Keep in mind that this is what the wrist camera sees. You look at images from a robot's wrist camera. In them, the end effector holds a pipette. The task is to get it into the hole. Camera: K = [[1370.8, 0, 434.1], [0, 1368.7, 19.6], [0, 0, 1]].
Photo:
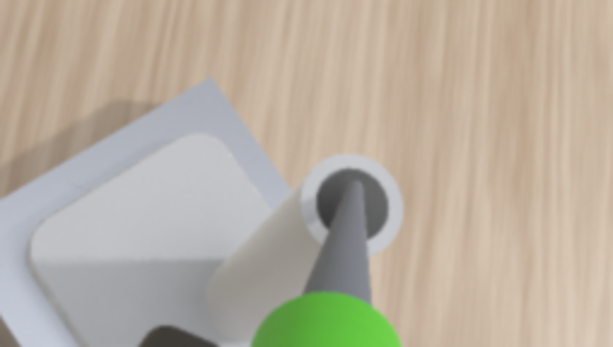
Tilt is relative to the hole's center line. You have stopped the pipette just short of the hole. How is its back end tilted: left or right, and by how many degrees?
Left, 16°

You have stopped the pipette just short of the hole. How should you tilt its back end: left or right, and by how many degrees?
Right, 16°

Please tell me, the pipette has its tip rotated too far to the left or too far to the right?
Too far to the right.

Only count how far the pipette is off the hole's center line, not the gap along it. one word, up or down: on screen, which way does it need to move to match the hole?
down

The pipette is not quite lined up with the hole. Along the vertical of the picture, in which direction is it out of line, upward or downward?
Upward

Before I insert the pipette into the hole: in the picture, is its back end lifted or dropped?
Dropped

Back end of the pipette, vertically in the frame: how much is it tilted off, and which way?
38°, down
